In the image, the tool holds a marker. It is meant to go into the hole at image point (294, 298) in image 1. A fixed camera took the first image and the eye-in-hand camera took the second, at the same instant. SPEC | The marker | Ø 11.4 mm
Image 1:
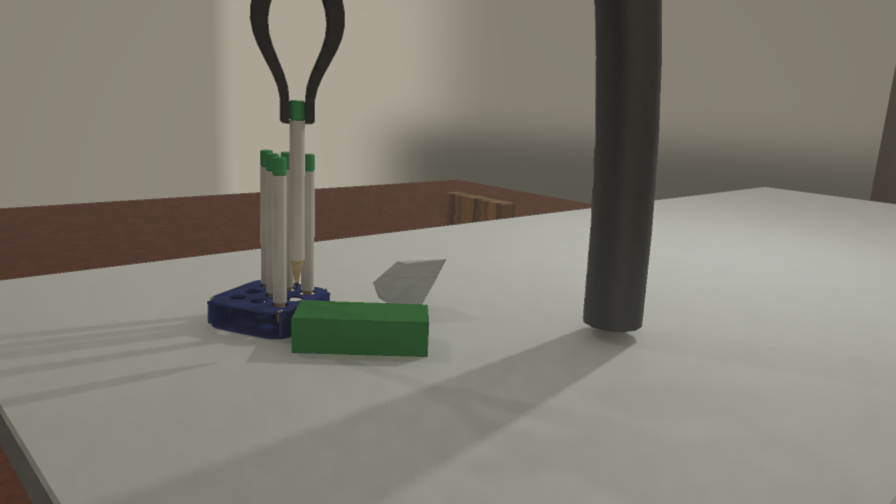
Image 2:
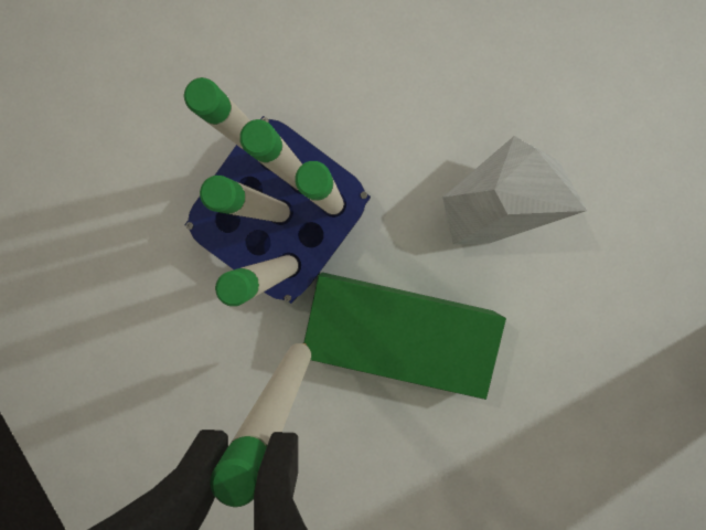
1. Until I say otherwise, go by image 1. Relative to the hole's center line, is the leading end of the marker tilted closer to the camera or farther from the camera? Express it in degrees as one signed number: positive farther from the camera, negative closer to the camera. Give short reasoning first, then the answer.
If it were straight, the marker would be seen about 74° from end-on
It's seen about 74° from end-on
Its tail end leans 74 - 74 = 0°
Answer: 0
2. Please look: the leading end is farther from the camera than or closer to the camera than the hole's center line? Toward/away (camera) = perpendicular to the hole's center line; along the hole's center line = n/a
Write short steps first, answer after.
Leading end at [296, 289], hole at [294, 298]
Gap along the axis ≈ 24.7 mm
Pushed straight in, it lands at [296, 319]
Its miss has a component of 20.8 px closer to the camera
Scale that way ≈ 0.37 px/mm
Offset = 20.8 / 0.37 = 56.2 mm
Answer: closer
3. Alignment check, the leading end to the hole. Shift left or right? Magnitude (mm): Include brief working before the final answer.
Leading end at [296, 289], hole at [294, 298]
Gap along the axis ≈ 24.7 mm
Pushed straight in, it lands at [296, 319]
Its miss has a component of 2.8 px right
Scale that way ≈ 1.22 px/mm
Offset = 2.8 / 1.22 = 2.3 mm
Answer: left, 2.3 mm
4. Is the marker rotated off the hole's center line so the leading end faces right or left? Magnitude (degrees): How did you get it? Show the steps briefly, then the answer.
Leading end at [296, 289]
50 mm back along its center line: [296, 227]
If it were straight, that would be at [296, 227]
The difference has a component of 0.0 px left
At about 1.32 px/mm, that's 0.0 / 1.32 = 0.0 mm
Its tail end leans asin(0.0 / 50) = 0° that way
Answer: 0 degrees
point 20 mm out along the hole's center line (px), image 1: [294, 276]
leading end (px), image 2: [304, 343]
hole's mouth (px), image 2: [310, 234]
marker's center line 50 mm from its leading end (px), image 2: [291, 369]
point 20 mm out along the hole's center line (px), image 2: [307, 234]
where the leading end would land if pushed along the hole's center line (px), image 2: [309, 334]
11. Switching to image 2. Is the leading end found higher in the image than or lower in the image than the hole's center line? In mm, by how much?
lower, 56.8 mm
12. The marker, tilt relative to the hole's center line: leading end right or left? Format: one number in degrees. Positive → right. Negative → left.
0
